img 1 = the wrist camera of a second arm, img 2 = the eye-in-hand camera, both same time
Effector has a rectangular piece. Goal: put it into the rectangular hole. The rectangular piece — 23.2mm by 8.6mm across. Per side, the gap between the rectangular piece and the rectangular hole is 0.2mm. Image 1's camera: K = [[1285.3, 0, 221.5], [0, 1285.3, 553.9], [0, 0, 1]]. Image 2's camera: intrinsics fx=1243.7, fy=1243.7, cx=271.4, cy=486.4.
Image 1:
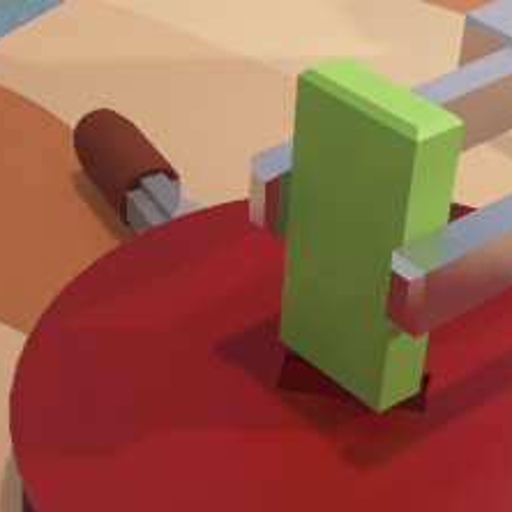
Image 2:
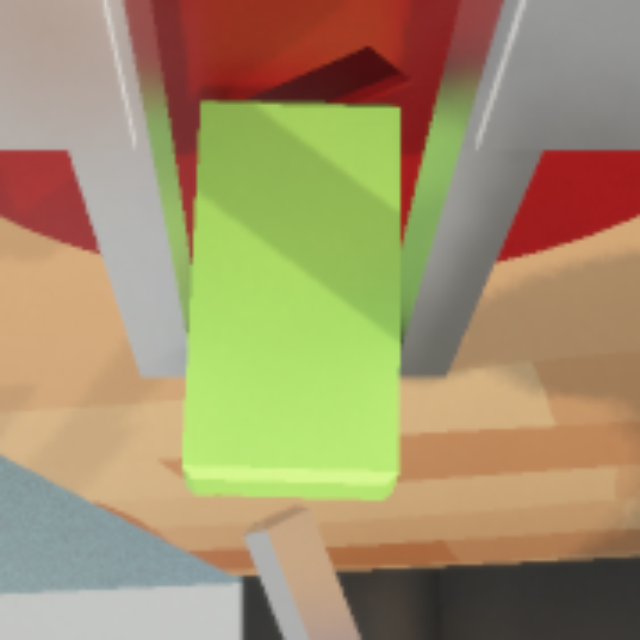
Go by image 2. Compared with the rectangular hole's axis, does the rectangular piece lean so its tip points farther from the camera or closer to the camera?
Farther

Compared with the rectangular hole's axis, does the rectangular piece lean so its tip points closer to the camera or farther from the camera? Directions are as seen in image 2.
Farther

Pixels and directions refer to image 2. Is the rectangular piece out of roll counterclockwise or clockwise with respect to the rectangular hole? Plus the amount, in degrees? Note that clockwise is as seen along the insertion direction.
38° clockwise

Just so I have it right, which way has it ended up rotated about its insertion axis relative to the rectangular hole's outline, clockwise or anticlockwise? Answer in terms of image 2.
Clockwise

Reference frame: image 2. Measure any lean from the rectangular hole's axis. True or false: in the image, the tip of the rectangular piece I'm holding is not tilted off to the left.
True

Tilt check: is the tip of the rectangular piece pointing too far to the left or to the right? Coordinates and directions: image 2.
right
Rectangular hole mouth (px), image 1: [352, 380]
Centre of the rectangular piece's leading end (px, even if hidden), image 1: [347, 370]
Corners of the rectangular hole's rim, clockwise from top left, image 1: [285, 351], [430, 374], [422, 411], [274, 386]
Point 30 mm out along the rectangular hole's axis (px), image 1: [371, 219]
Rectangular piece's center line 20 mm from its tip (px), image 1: [359, 261]
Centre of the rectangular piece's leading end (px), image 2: [300, 117]
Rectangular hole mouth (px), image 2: [307, 100]
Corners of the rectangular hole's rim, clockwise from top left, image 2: [208, 117], [368, 48], [411, 83], [254, 145]
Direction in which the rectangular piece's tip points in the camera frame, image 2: [0.03, -0.96, 0.27]
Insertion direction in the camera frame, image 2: [0.00, -0.97, 0.23]
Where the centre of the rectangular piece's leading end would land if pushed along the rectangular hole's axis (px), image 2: [299, 103]
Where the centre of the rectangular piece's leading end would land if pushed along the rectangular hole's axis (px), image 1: [346, 379]
